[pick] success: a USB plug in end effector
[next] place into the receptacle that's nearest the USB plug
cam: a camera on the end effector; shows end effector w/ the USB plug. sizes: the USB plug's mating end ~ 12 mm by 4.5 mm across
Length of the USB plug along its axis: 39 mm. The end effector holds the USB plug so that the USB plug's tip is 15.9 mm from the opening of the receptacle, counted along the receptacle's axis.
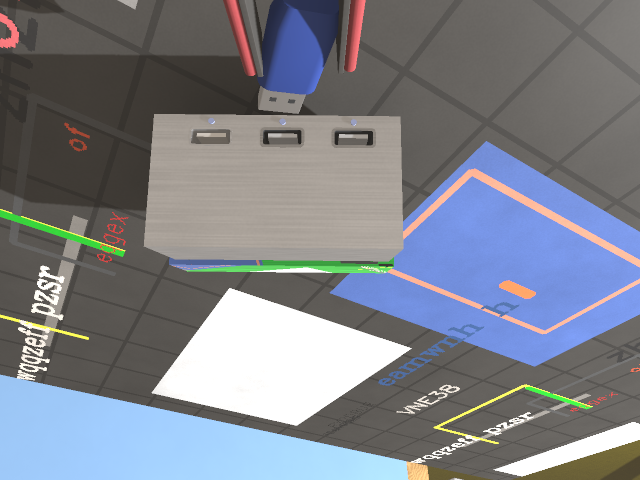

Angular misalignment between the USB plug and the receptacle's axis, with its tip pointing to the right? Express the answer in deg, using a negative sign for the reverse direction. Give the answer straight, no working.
-17

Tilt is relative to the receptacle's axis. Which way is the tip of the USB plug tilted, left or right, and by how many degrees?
Left, 17 degrees

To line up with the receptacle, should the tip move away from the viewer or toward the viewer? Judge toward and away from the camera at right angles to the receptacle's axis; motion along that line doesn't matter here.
toward

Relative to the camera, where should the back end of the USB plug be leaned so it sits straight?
Toward the camera

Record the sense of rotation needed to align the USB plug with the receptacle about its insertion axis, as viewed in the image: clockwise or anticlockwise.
clockwise

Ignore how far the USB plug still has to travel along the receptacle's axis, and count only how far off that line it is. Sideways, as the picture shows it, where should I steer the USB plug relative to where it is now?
Further left

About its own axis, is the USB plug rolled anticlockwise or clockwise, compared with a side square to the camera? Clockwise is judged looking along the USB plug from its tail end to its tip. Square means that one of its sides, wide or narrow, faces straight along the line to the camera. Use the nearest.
anticlockwise

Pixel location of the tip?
(278, 105)

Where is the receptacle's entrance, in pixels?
(282, 137)

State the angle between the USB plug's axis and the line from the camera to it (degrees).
37

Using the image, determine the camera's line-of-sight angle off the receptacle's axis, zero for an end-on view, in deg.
23

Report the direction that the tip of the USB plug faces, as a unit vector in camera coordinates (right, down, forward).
[-0.26, 0.33, 0.91]

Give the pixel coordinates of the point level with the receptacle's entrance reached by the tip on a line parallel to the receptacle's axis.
(282, 128)

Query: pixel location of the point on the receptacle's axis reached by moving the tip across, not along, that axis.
(277, 115)

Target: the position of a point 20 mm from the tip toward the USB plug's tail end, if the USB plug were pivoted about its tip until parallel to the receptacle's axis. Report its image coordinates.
(271, 68)
